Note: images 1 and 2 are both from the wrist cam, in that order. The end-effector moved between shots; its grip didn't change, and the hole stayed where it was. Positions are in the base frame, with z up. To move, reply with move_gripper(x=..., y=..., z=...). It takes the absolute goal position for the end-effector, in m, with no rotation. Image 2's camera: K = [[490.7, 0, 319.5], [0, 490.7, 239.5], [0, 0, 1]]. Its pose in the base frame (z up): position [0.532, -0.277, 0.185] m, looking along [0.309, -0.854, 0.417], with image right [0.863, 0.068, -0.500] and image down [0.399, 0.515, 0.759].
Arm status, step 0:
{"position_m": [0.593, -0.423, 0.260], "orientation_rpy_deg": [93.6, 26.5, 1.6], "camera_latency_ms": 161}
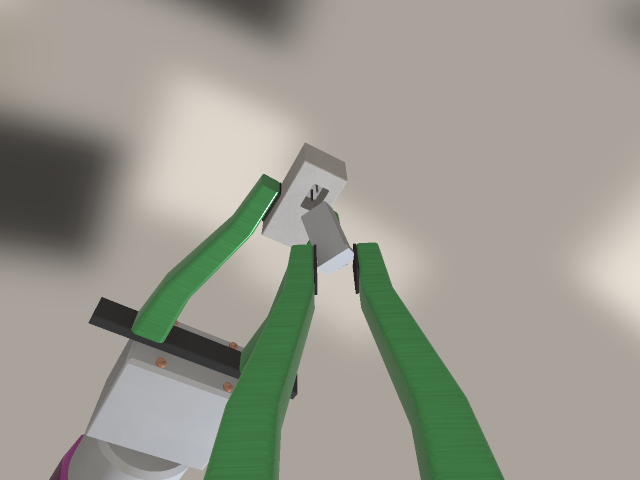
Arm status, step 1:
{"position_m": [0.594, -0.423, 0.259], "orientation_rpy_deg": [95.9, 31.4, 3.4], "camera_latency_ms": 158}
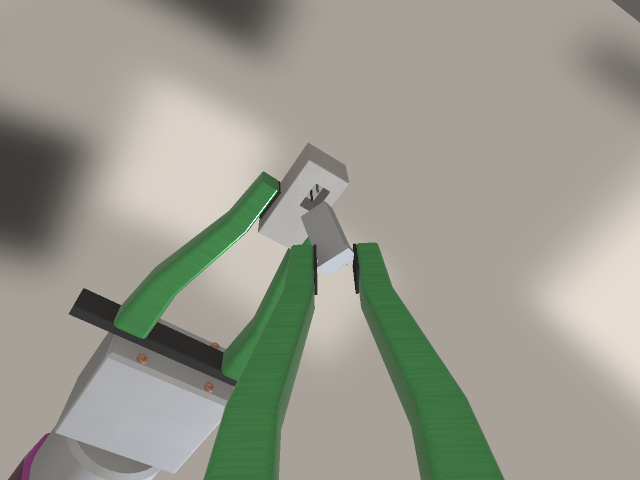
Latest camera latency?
158 ms
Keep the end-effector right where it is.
move_gripper(x=0.594, y=-0.423, z=0.259)
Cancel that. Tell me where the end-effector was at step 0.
[0.593, -0.423, 0.260]
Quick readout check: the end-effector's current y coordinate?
-0.423 m
